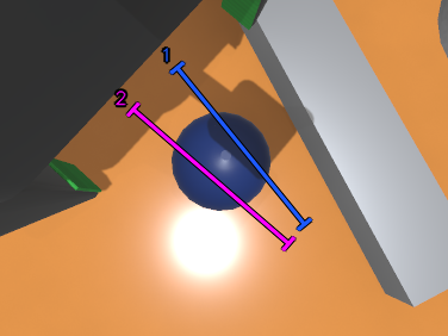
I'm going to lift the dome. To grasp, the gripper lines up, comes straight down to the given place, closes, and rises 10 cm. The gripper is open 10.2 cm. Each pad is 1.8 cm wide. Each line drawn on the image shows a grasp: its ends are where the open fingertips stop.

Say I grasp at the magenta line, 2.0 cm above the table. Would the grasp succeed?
No.
